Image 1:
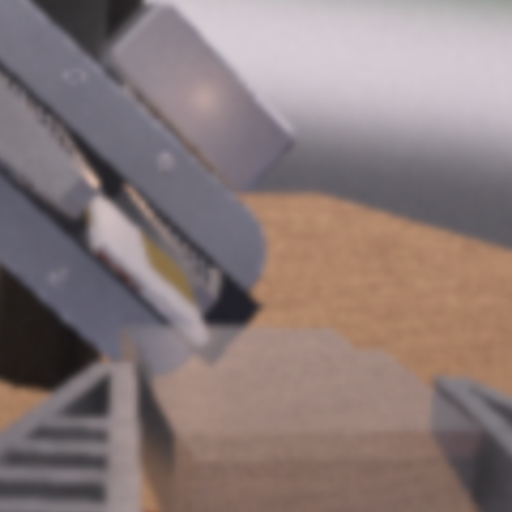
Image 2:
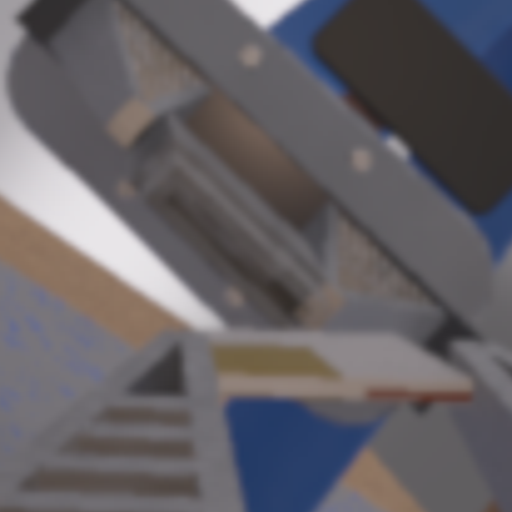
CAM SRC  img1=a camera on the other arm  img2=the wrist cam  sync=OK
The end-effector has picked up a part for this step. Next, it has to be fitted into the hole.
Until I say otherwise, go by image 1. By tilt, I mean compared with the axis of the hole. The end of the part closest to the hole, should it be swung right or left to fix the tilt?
It should be swung right.
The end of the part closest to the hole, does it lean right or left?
It leans left.
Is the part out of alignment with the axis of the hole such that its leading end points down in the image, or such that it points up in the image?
down
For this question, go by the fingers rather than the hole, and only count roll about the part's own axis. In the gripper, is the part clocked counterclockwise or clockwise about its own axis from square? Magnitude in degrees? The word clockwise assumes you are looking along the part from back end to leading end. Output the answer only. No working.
0°
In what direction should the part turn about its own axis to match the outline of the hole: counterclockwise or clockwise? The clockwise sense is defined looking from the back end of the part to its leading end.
clockwise
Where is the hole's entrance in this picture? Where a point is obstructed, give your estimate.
(226, 352)
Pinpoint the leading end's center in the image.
(151, 295)
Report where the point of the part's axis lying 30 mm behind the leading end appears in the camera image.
(135, 236)
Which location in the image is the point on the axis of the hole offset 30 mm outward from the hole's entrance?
(182, 297)
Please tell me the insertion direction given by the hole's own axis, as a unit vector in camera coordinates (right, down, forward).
[0.15, 0.04, -0.99]
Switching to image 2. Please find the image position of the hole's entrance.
(237, 256)
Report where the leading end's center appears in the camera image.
(292, 340)
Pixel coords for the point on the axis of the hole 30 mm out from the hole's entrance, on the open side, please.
(258, 313)
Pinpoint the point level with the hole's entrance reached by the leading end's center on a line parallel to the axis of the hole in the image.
(266, 280)
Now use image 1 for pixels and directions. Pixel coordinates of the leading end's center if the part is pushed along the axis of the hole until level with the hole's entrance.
(189, 349)
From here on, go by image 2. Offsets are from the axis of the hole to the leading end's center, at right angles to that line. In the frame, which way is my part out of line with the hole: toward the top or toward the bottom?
bottom
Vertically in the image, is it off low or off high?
Low
